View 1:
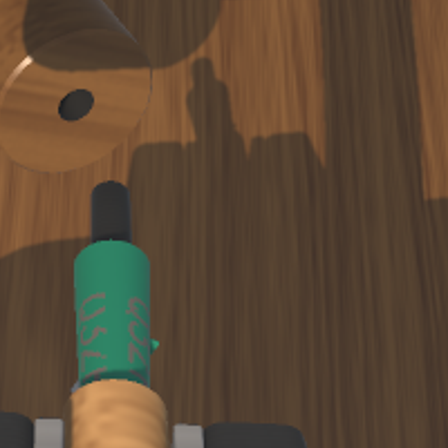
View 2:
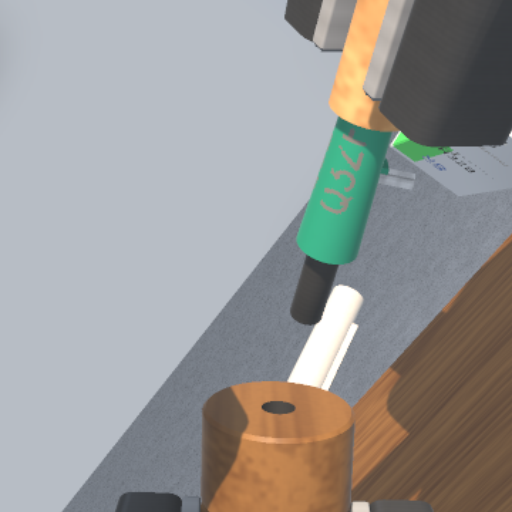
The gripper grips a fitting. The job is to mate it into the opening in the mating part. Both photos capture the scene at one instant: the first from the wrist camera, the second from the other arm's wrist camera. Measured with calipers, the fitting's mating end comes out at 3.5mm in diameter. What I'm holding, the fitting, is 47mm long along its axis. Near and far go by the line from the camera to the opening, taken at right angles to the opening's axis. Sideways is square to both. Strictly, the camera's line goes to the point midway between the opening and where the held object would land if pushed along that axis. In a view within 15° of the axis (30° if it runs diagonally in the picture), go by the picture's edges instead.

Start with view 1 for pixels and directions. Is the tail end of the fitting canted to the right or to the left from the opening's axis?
Left

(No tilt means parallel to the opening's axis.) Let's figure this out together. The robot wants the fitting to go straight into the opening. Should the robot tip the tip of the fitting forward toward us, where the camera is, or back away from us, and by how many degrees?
Forward toward us, 13 degrees.

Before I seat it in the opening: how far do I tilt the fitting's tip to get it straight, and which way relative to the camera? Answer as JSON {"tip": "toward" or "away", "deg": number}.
{"tip": "toward", "deg": 13}

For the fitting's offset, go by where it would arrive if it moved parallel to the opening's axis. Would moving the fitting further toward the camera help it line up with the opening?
Yes

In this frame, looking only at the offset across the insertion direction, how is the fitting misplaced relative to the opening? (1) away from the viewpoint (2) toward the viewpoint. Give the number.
1

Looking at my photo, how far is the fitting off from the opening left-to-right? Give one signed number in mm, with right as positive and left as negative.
-2.3 mm
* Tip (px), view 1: (110,195)
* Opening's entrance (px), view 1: (76,105)
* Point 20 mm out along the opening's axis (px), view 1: (174,239)
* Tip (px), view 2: (305,314)
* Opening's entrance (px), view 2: (278,407)
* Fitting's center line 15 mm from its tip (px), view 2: (341,198)
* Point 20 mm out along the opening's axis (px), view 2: (284,229)
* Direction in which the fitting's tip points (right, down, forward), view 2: [-0.19, 0.82, 0.53]
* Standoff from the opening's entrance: 10.7 mm
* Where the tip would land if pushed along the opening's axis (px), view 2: (301,409)
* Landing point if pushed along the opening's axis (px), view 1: (62,126)
